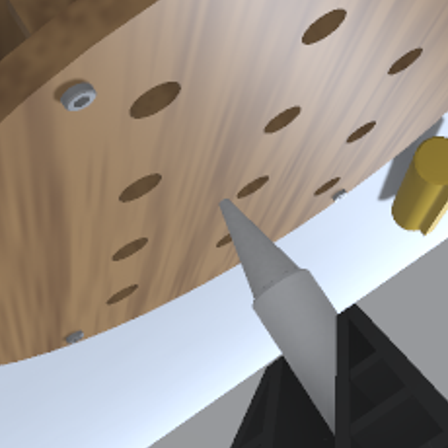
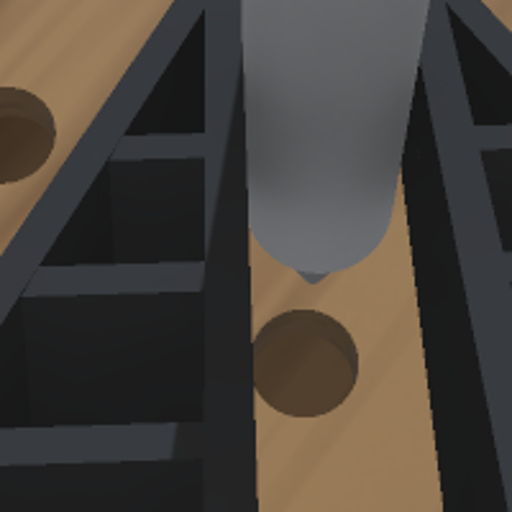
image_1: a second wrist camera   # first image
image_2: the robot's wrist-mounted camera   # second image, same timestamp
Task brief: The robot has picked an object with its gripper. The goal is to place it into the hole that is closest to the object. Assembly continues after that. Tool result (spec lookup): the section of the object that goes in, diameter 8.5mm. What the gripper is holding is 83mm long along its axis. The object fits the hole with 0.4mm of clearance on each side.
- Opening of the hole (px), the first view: [155, 100]
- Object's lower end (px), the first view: [223, 201]
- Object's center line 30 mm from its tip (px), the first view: [327, 360]
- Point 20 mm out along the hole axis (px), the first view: [221, 201]
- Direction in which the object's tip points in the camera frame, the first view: [-0.55, -0.81, 0.20]
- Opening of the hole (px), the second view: [303, 362]
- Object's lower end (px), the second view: [312, 273]
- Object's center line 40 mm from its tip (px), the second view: [328, 75]
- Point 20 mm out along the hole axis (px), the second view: [313, 283]
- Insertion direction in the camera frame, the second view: [-0.04, 0.52, 0.85]
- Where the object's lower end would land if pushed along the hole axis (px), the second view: [303, 352]
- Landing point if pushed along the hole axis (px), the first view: [158, 101]

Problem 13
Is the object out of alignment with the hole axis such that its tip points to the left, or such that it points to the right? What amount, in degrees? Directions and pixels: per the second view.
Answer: Right, 1°

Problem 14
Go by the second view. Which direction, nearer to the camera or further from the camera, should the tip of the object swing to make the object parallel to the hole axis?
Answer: Nearer

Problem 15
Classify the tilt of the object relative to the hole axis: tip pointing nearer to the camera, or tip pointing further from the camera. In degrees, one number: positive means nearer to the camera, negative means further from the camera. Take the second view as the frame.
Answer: -3

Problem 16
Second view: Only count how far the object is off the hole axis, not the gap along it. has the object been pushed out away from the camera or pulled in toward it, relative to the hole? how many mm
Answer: pushed out away from the camera, 0.9 mm
